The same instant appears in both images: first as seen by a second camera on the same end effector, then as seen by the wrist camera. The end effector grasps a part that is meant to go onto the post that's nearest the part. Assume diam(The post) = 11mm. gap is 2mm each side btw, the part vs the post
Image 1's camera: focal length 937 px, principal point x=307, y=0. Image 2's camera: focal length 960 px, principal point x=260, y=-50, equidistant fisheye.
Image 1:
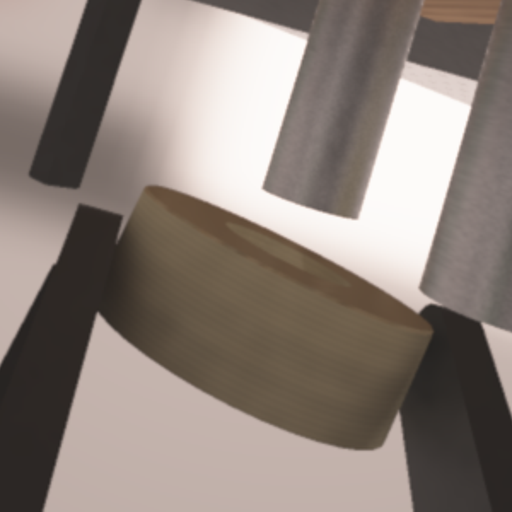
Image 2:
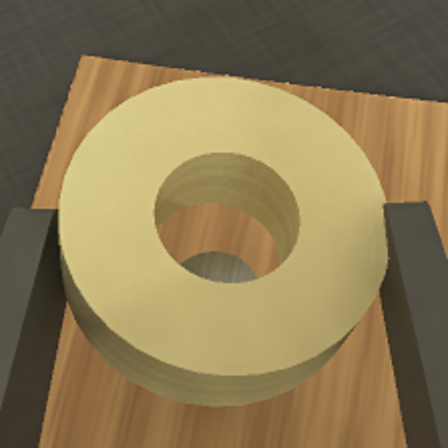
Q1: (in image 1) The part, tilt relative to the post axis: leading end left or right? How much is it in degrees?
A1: Right, 8.5°
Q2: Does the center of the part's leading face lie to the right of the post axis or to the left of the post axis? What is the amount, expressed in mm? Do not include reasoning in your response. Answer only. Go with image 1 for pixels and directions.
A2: Left, 0.6 mm
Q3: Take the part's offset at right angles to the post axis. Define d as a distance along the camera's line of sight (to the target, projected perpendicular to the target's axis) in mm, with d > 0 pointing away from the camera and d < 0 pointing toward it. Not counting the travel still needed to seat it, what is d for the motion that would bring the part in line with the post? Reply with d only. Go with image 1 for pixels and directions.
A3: -1.3
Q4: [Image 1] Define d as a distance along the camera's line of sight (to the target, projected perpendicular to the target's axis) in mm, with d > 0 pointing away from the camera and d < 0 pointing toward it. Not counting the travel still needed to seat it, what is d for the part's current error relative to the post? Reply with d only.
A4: 1.3
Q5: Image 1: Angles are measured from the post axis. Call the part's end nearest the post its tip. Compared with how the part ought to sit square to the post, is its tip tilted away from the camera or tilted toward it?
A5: Away from the camera
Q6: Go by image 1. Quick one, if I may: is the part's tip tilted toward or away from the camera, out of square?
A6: Away
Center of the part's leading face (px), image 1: x=288, y=254
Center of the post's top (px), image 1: x=310, y=203
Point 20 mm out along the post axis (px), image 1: x=254, y=387
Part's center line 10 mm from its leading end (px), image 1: x=247, y=340
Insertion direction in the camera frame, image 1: [0.30, -0.95, 0.11]
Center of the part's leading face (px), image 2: x=214, y=261
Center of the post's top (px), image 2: x=213, y=293
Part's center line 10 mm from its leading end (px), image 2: x=225, y=224
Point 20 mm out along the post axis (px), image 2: x=204, y=217
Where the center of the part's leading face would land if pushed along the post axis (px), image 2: x=216, y=282
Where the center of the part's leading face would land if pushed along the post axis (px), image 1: x=304, y=200
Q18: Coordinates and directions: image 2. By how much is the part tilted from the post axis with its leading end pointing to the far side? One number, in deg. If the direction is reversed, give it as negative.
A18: 1.9
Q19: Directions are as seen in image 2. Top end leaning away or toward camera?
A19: toward
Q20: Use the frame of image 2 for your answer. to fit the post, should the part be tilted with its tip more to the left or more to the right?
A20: right
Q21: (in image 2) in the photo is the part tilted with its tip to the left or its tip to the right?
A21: left
